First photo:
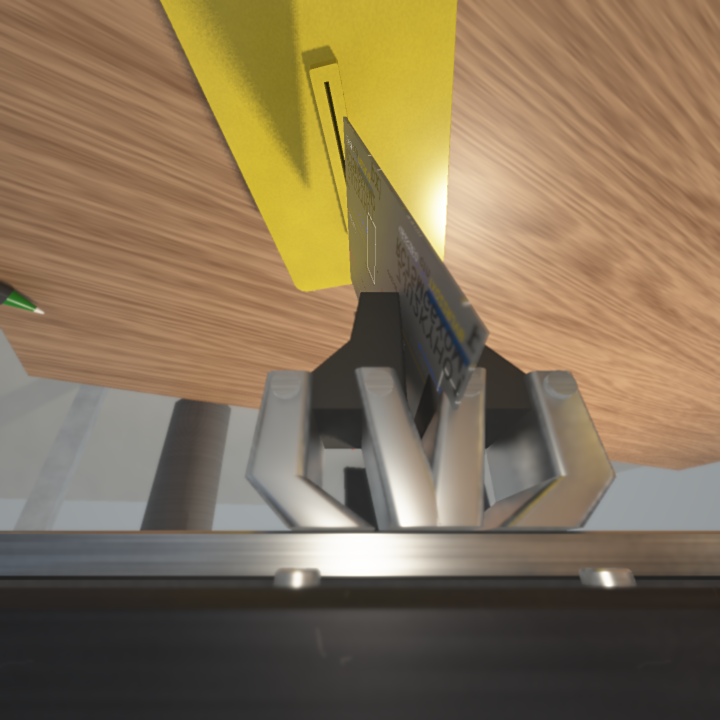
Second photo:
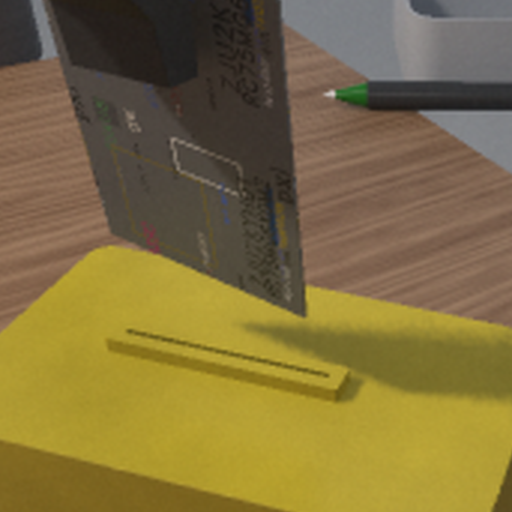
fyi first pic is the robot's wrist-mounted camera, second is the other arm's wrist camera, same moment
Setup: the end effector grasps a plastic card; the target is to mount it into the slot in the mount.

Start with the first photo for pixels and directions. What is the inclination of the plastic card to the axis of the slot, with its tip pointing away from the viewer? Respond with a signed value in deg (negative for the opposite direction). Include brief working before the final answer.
Tip at (348, 212)
50 mm back along its center line: (388, 307)
If it were straight, that would be at (356, 326)
The difference has a component of 13.5 px toward the viewer
At about 2.6 px/mm, that's 13.5 / 2.6 = 5.2 mm
Its rear end leans asin(5.2 / 50) = 6° that way, so its tip points away from the viewer
Final answer: 6
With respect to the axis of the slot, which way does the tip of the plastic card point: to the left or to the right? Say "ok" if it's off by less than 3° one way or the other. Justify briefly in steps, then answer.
Tip at (348, 212)
50 mm back along its center line: (388, 307)
If it were straight, that would be at (356, 326)
The difference has a component of 32.3 px to the right
At about 3.97 px/mm, that's 32.3 / 3.97 = 8.1 mm
Its rear end leans asin(8.1 / 50) = 9° that way, so its tip points to the left
Final answer: left
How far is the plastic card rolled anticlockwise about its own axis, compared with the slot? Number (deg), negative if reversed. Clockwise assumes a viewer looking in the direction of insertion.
-10
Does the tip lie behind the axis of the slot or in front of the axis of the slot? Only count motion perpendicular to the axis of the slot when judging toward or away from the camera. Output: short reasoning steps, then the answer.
The first photo: tip at (348, 212), slot at (345, 171)
The second photo: tip at (206, 274), slot at (225, 352)
Let g be the gap along the axis, d the offset away from the first photo's camera, and s the offset to the right in the first photo
s ≈ 0.3 mm
In the first photo it looks 11.9 mm out along the axis: 0.45 g + 0.89 d = 11.9
In the second photo it looks 18.5 mm out along the axis: 0.79 g + 0.4 d - 0.47 s = 18.5
Solving: g = 22.6 mm, d = 1.9 mm
Final answer: behind
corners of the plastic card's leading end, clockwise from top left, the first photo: (343, 122), (346, 122), (352, 274), (350, 275)
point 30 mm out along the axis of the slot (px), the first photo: (348, 220)
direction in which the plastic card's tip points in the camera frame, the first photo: [-0.22, -0.75, 0.62]
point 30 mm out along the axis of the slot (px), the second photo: (210, 249)
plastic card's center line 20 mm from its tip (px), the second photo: (193, 208)
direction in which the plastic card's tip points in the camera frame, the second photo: [-0.08, 0.62, 0.78]
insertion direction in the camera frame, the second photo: [-0.05, 0.76, 0.64]
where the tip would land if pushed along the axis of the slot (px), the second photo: (218, 351)
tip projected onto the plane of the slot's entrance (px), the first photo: (346, 176)
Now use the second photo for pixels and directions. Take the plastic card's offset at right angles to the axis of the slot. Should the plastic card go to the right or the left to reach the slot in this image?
The right
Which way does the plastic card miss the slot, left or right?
left
